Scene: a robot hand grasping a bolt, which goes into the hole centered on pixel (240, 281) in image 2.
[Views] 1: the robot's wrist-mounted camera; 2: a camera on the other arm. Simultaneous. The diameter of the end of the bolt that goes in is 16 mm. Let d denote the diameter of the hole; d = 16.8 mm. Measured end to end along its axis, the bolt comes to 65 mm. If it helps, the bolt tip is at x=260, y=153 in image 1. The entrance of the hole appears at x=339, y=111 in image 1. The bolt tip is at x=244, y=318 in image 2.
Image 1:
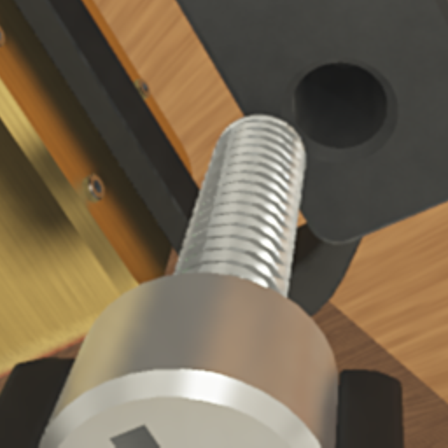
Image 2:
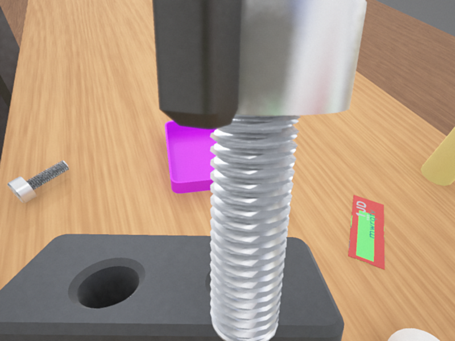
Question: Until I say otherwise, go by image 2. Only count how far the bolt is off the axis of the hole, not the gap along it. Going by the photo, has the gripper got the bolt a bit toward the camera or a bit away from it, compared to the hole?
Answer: A bit toward the camera, 15.0 mm.
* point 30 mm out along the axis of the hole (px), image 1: x=332, y=216
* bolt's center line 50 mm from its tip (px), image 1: x=207, y=385
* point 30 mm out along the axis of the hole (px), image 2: x=244, y=186
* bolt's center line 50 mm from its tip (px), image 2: x=255, y=99
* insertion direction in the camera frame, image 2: [-0.02, 0.94, 0.34]
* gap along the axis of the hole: 2.8 mm
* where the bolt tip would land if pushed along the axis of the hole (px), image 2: x=243, y=327
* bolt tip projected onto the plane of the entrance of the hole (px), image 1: x=262, y=144
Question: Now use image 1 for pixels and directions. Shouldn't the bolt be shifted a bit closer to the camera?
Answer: Yes
